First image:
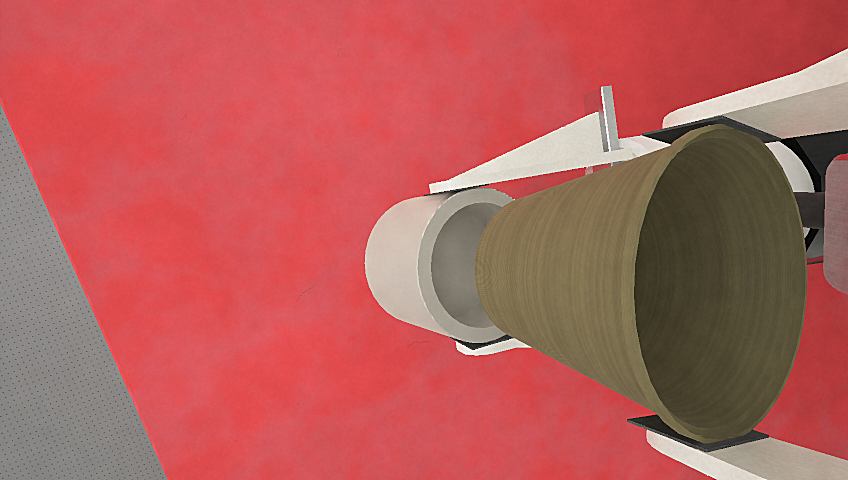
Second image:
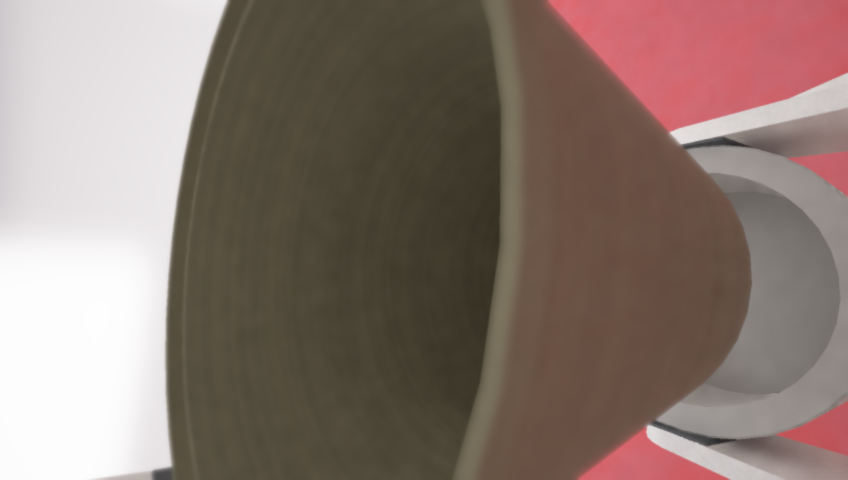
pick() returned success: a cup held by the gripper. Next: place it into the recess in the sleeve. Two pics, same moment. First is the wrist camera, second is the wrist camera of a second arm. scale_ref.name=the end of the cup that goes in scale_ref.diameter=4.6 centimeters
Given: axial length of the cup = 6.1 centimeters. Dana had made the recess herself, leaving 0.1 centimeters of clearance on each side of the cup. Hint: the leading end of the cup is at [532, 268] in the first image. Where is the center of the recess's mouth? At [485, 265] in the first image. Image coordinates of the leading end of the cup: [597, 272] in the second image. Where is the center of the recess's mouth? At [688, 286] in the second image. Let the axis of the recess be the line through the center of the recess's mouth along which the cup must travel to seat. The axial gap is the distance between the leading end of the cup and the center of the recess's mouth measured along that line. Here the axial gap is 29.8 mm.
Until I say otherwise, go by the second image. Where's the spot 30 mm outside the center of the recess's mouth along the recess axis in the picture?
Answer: [613, 280]
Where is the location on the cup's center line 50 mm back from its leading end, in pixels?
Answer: [345, 247]
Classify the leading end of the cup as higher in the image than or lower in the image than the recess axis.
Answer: higher
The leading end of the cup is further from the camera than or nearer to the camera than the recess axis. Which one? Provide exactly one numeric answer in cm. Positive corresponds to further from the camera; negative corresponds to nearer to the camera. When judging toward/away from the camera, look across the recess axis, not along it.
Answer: +0.31
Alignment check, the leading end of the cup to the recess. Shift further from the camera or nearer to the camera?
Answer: nearer
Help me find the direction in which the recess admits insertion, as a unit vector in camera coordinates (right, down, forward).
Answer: [0.78, 0.10, 0.62]
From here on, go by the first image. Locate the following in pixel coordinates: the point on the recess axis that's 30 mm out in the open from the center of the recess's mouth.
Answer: [540, 269]
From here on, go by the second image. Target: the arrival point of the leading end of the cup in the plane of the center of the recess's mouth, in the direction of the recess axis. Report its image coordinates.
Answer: [673, 280]
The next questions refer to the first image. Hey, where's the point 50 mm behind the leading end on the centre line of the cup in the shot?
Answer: [682, 279]
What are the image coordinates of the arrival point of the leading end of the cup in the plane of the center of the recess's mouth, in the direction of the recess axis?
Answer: [478, 264]
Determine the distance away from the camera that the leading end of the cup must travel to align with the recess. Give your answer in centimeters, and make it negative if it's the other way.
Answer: +0.33
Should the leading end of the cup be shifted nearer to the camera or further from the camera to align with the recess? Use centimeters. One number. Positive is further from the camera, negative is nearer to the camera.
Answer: +0.33
